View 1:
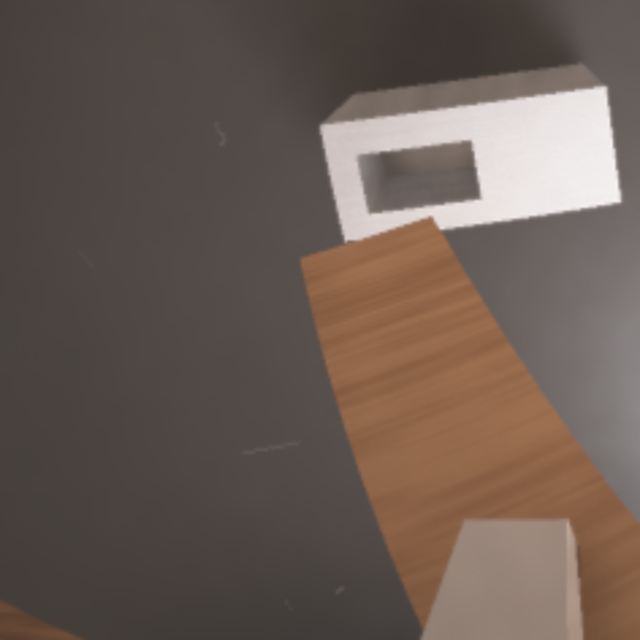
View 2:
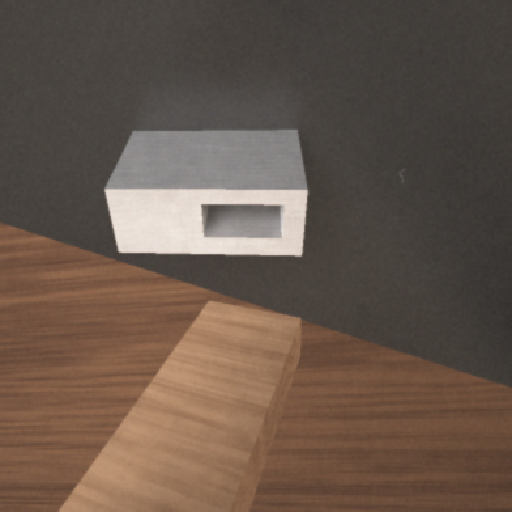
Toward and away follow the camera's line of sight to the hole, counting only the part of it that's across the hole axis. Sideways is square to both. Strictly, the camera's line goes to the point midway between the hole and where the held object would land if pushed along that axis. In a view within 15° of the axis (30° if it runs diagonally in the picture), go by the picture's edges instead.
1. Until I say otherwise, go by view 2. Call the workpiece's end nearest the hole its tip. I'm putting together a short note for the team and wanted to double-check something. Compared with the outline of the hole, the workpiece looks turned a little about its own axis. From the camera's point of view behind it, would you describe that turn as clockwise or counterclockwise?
Counterclockwise
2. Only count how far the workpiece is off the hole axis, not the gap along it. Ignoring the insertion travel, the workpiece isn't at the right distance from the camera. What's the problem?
It's too close to the camera.
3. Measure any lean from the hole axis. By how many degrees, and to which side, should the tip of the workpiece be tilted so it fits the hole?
18° to the left
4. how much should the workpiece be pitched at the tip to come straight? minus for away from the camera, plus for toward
+13°
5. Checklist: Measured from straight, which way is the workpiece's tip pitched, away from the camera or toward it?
The tip is pitched 13° away from the camera.
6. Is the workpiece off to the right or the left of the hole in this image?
The right
